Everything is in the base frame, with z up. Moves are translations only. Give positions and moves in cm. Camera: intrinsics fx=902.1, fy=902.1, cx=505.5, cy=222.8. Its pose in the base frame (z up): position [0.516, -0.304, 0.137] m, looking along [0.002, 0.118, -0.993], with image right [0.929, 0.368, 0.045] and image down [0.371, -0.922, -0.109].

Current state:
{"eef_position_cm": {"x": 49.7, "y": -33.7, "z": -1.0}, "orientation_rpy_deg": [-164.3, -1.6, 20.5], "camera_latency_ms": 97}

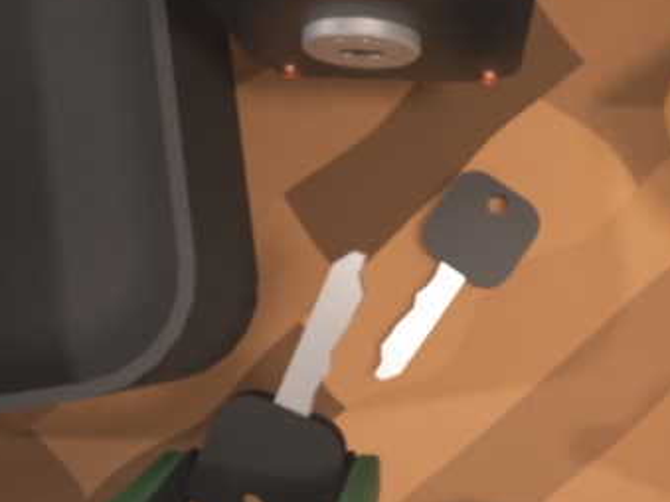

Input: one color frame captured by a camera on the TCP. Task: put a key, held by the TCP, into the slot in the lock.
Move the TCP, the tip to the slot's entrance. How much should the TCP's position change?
{"x": -1.2, "y": 2.9, "z": -0.1}
